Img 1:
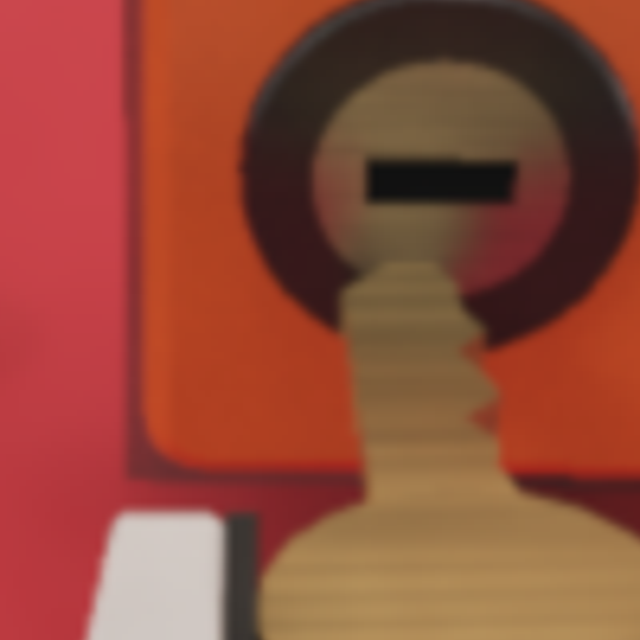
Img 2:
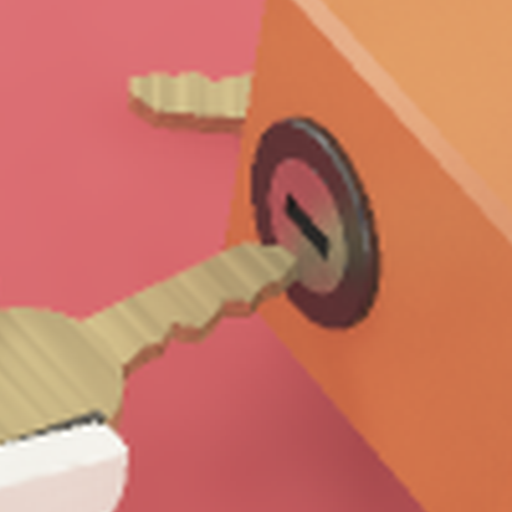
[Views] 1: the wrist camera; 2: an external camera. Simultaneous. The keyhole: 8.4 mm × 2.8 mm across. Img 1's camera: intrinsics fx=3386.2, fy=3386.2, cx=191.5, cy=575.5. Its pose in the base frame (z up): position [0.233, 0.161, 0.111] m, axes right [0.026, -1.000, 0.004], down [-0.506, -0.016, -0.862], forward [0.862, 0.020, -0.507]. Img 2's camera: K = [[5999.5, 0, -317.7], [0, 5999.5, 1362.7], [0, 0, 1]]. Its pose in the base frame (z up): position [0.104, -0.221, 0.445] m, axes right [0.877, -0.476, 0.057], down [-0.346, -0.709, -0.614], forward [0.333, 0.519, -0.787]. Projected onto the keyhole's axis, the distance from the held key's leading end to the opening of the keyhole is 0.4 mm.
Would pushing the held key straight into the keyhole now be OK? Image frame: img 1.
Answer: No. Swing the held key's back end 3 degrees to the left and 6 degrees nearer to the camera, pivoting on its tip. Move the held key 2.1 mm to the right and 5.7 mm nearer to the camera. Then push it straight in.
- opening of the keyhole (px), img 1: (440, 181)
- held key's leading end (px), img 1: (411, 280)
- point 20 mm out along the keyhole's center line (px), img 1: (455, 342)
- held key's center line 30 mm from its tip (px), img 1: (466, 599)
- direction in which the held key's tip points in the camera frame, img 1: [-0.04, -0.59, 0.81]
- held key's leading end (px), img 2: (289, 262)
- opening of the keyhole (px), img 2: (307, 226)
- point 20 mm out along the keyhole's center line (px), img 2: (141, 282)
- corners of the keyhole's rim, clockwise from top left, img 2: (287, 191), (331, 241), (327, 262), (284, 212)
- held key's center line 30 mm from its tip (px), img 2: (49, 379)
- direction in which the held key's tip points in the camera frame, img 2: [0.85, -0.45, 0.28]
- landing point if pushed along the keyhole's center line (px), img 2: (292, 261)
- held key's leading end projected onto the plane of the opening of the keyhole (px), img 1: (411, 277)

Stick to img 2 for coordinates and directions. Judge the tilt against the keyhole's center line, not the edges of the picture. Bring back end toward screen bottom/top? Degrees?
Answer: Toward screen top, 7°

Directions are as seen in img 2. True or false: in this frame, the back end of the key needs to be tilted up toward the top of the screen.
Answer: True

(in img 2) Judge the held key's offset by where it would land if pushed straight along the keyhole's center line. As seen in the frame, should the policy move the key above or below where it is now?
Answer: Above

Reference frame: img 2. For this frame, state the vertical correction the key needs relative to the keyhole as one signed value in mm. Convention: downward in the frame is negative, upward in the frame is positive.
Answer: +2.9 mm
